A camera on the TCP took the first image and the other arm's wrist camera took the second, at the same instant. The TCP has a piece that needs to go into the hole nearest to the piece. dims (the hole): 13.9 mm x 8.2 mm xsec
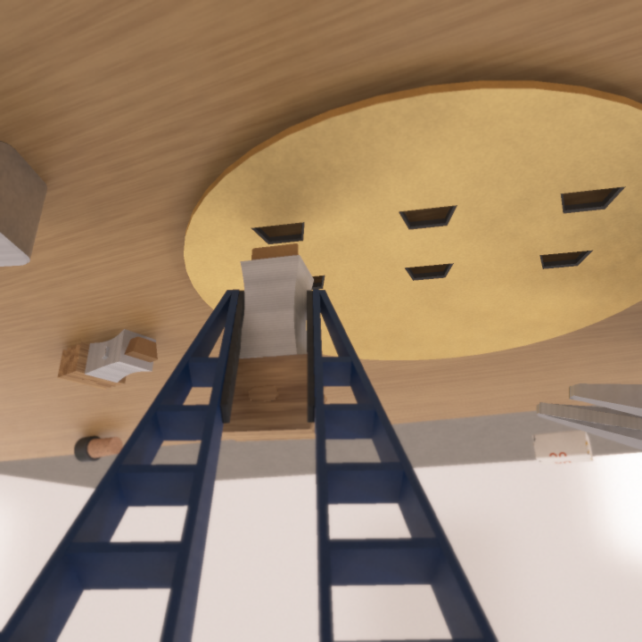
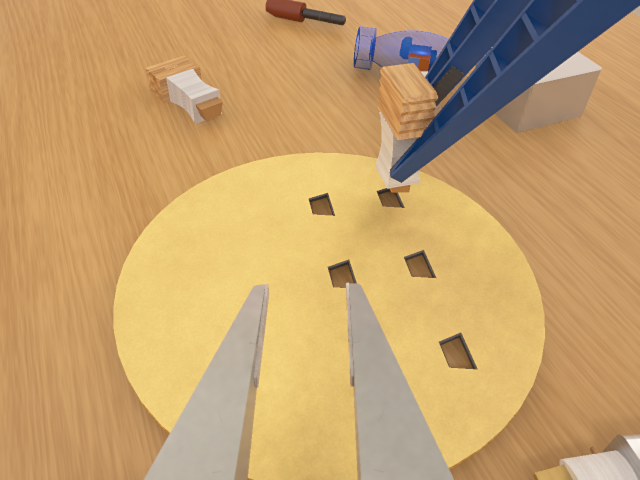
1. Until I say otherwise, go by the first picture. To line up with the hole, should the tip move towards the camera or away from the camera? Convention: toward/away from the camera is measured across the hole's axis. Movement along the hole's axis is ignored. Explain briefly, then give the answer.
The first picture: tip at [279, 252], hole at [281, 234]
The second picture: tip at [395, 184], hole at [389, 197]
Let g be the gap along the axis, d the offset away from the first picture's camera, and s the offset to the right in the first picture
s ≈ -0.5 mm
In the first picture it looks 4.9 mm out along the axis: 0.84 g + 0.54 d = 4.9
In the second picture it looks 1.8 mm across the axis (right is positive): -0.99 d + 0.11 s = 1.8
Solving: g = 7.0 mm, d = -1.9 mm
Final answer: Away
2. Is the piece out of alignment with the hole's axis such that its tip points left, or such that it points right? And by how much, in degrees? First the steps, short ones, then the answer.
Tip at [279, 252]
50 mm back along its center line: [271, 434]
If it were straight, that would be at [273, 433]
The difference has a component of 2.1 px left
At about 4.18 px/mm, that's 2.1 / 4.18 = 0.5 mm
Its rear end leans asin(0.5 / 50) = 1° that way, so its tip points right
Final answer: 1 degree right
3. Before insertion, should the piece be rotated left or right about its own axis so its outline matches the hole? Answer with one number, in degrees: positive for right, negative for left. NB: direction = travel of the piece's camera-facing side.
+3
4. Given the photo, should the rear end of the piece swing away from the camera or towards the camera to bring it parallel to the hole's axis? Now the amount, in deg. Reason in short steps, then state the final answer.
If it were straight, the piece would be seen about 59° from end-on
It's seen about 61° from end-on
Its rear end leans 61 - 59 = 2° away from the camera, so its tip points towards the camera
Final answer: 2 degrees towards
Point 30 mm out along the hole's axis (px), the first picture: [278, 331]
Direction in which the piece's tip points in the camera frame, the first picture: [0.01, -0.93, 0.37]
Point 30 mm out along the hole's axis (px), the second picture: [398, 141]
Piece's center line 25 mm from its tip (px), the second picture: [401, 136]
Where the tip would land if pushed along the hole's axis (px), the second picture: [393, 197]
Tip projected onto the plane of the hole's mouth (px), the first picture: [279, 230]
